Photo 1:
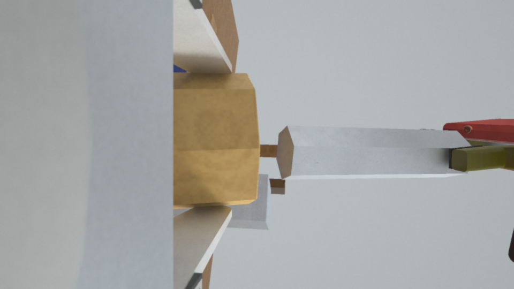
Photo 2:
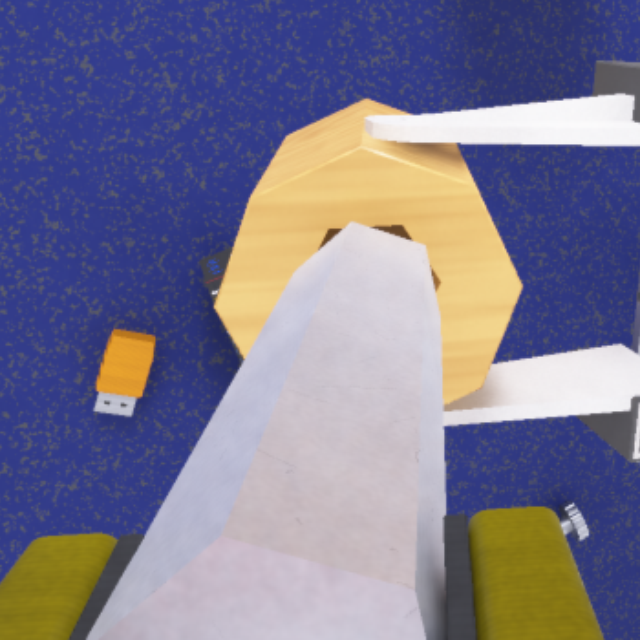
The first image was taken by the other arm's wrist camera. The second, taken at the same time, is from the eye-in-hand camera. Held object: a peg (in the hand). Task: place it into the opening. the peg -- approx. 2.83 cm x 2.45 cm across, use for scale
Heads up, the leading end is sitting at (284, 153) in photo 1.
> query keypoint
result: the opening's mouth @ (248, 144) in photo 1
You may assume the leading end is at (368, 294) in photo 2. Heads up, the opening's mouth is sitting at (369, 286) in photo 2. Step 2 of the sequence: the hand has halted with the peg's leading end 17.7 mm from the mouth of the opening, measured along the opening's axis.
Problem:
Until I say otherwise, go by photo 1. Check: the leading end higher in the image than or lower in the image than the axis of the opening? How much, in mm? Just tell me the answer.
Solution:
4.8 mm lower
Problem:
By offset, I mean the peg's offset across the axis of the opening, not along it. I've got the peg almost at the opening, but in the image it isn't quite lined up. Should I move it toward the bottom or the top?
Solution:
top
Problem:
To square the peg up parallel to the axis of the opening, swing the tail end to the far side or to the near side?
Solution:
Near side
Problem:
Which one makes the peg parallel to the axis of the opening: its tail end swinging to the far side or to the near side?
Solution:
Near side
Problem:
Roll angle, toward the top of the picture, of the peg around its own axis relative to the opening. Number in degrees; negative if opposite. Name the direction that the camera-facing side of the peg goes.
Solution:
21.2
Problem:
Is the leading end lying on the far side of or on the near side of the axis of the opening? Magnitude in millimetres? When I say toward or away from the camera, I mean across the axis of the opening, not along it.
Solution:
0.4 mm to the far side
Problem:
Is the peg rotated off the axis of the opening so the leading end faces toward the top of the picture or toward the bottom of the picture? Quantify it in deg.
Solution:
2.7° up
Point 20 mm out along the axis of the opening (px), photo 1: (288, 143)
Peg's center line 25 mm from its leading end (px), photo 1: (330, 153)
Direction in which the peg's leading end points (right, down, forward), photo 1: [-0.97, -0.02, -0.23]
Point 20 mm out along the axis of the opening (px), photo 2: (368, 323)
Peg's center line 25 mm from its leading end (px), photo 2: (357, 341)
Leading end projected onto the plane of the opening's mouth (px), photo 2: (369, 264)
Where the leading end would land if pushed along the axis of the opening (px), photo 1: (249, 154)
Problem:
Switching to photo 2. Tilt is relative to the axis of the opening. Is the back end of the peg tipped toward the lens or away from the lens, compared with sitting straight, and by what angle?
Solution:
Toward the lens, 2.9°
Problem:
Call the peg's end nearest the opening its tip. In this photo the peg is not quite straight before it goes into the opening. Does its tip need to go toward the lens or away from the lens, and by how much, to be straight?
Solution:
Toward the lens, 2.9°
